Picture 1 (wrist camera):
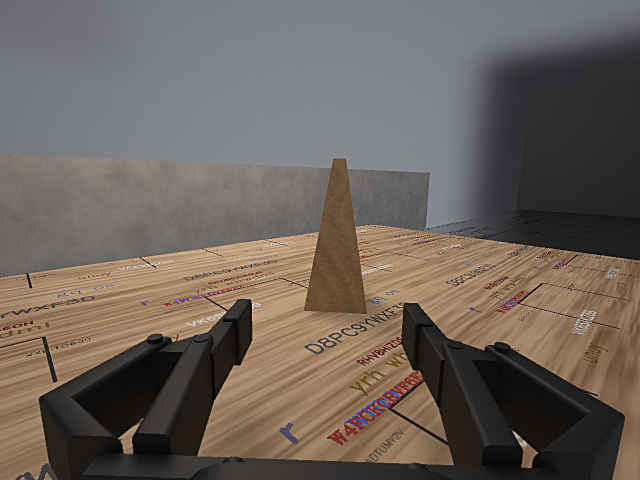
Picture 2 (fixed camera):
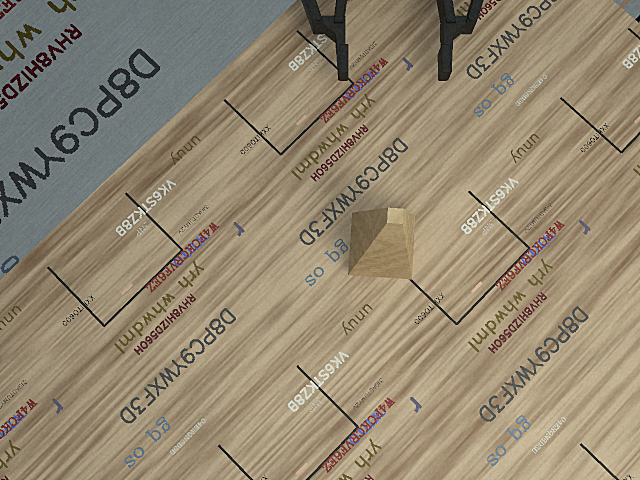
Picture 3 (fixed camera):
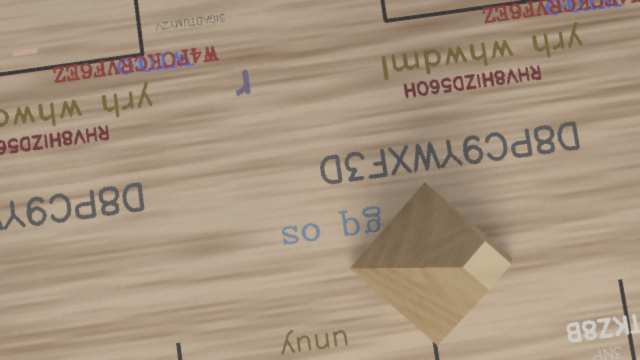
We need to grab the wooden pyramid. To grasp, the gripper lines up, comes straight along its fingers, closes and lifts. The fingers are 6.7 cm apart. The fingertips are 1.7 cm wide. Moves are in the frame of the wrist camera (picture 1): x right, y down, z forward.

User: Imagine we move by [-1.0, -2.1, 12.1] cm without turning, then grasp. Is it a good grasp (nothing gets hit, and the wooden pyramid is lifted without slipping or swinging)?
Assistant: No.

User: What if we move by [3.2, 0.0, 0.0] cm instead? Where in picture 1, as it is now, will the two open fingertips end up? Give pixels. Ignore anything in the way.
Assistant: [323, 320] and [473, 323]

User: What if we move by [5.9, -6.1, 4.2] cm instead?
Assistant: [369, 197] and [486, 199]

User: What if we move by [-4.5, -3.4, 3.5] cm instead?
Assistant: [185, 243] and [305, 245]

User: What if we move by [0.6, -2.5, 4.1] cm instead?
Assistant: [278, 258] and [395, 261]
